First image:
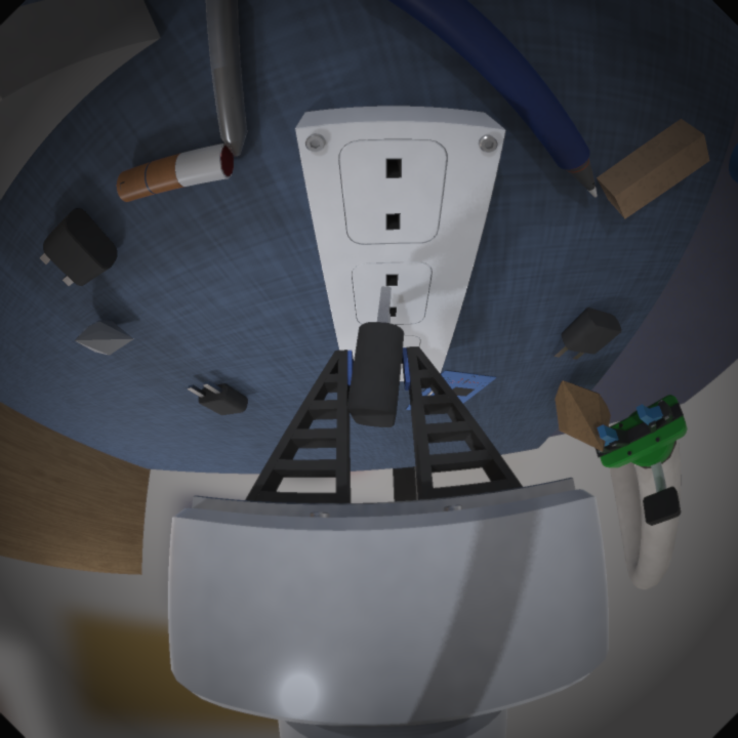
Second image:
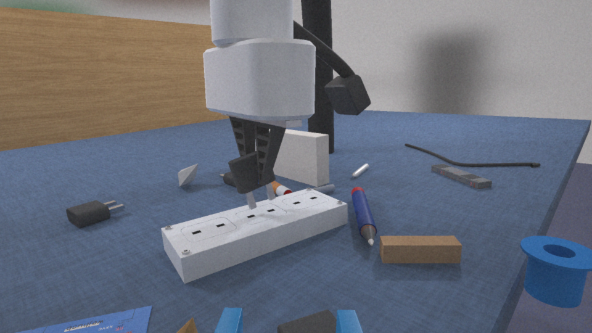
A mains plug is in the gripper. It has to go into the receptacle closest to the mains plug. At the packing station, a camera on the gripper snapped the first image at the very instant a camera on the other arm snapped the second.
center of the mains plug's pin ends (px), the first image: x=386, y=304
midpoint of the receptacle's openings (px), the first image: x=391, y=297
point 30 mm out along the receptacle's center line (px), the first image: x=396, y=351
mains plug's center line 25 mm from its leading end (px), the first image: x=380, y=357
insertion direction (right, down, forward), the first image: [-0.02, -0.87, 0.49]
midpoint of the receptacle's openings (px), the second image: x=261, y=213
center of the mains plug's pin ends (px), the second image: x=263, y=203
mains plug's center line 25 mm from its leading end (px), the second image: x=255, y=180
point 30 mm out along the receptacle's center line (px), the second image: x=259, y=184
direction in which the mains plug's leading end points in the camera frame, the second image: [0.27, 0.94, 0.22]
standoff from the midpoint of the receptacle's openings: 8 mm
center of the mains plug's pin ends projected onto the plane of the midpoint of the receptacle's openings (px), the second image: x=263, y=211
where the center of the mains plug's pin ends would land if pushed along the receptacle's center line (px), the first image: x=385, y=291
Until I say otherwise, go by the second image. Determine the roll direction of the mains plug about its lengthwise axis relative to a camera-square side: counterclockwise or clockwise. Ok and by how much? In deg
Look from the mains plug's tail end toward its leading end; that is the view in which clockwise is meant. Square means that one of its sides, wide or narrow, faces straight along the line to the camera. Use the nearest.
counterclockwise, 23°
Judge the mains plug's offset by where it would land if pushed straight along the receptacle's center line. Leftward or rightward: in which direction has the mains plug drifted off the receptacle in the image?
Rightward
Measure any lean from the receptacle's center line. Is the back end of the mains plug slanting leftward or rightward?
It slants leftward.
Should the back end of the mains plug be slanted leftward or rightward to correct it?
It should be slanted rightward.
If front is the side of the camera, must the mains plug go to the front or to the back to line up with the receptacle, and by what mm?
To the front, 4 mm.
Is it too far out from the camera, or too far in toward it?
Too far out from the camera, 4 mm.
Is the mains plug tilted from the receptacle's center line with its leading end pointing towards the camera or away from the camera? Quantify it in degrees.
towards, 3°
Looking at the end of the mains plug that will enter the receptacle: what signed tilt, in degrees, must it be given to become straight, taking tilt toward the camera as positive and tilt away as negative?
-3°
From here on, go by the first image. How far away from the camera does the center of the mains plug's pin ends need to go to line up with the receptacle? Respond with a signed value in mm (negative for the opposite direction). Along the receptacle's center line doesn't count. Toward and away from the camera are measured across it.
4
